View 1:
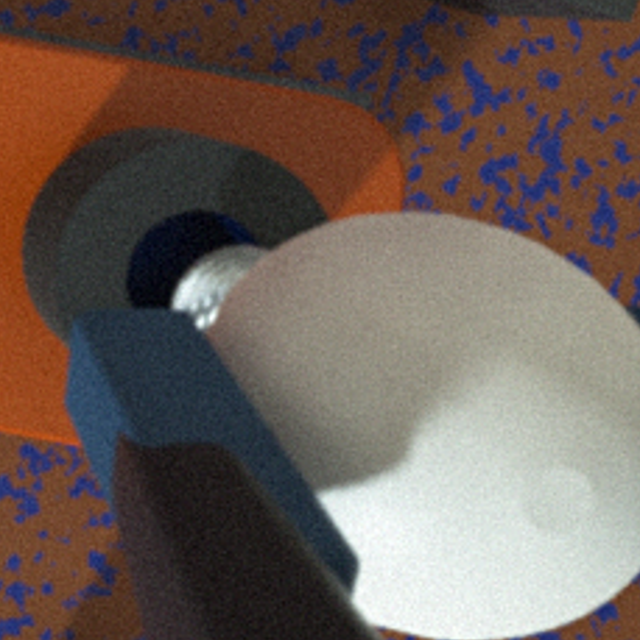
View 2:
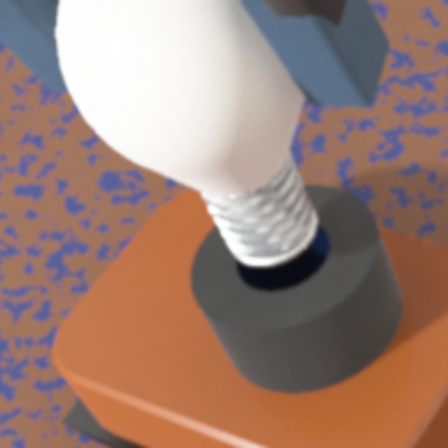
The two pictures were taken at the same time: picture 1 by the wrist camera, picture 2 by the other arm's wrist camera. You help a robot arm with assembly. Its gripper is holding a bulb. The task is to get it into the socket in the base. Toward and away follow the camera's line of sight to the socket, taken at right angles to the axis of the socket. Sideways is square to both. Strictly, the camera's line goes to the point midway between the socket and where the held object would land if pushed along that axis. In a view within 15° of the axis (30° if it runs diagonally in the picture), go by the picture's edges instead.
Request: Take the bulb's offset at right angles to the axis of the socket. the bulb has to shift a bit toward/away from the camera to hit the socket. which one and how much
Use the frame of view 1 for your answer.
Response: toward, 2.0 mm
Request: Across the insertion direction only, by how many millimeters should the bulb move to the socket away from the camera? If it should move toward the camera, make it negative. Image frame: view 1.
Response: -2.0 mm
